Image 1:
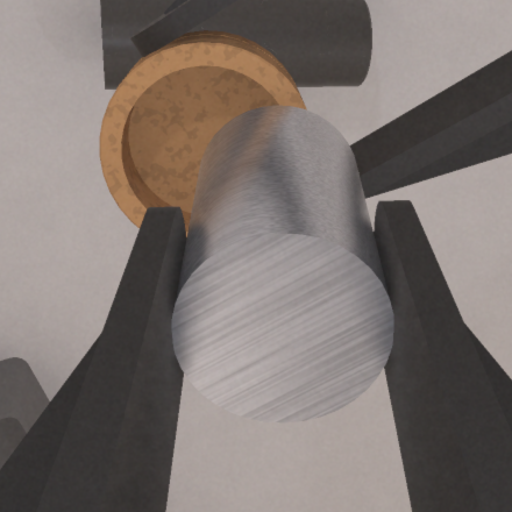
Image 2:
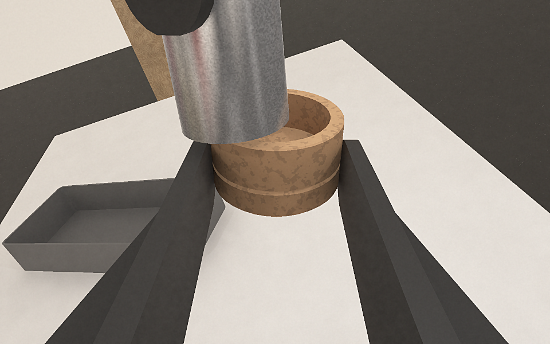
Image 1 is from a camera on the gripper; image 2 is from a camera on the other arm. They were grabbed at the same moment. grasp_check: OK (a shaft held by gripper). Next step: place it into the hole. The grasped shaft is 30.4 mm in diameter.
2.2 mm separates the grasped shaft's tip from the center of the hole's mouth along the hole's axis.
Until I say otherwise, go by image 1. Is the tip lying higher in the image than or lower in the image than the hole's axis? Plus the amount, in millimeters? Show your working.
Tip at (278, 182), hole at (208, 153)
Gap along the axis ≈ 2.2 mm
Pushed straight in, it lands at (278, 179)
Its miss has a component of 27.7 px down in the image
Scale that way ≈ 5.12 px/mm
Offset = 27.7 / 5.12 = 5.4 mm
Answer: 5.4 mm lower

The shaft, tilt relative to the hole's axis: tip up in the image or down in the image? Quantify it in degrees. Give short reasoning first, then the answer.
Tip at (278, 182)
50 mm back along its center line: (282, 320)
If it were straight, that would be at (296, 277)
The difference has a component of 43.7 px down in the image
At about 6.69 px/mm, that's 43.7 / 6.69 = 6.5 mm
Its rear end leans asin(6.5 / 50) = 7° that way, so its tip points up in the image
Answer: 7° up

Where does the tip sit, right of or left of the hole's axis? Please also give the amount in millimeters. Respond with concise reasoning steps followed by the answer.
Tip at (278, 182), hole at (208, 153)
Gap along the axis ≈ 2.2 mm
Pushed straight in, it lands at (278, 179)
Its miss has a component of 69.4 px right
Scale that way ≈ 5.25 px/mm
Offset = 69.4 / 5.25 = 13.2 mm
Answer: 13.2 mm right

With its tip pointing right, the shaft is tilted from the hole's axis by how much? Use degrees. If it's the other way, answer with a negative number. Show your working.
Tip at (278, 182)
50 mm back along its center line: (282, 320)
If it were straight, that would be at (296, 277)
The difference has a component of 13.7 px left
At about 7.23 px/mm, that's 13.7 / 7.23 = 1.9 mm
Its rear end leans asin(1.9 / 50) = 2° that way, so its tip points right
Answer: 2
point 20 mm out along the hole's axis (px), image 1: (204, 180)
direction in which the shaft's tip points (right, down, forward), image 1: [-0.03, -0.47, 0.88]
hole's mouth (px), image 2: (276, 114)
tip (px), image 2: (235, 121)
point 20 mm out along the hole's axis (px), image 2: (276, 49)
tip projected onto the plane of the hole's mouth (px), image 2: (236, 128)

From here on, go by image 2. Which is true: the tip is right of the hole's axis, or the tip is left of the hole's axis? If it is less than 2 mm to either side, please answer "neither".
left

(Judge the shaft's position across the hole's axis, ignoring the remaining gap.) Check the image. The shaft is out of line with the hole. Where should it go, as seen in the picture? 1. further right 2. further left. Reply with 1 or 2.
1
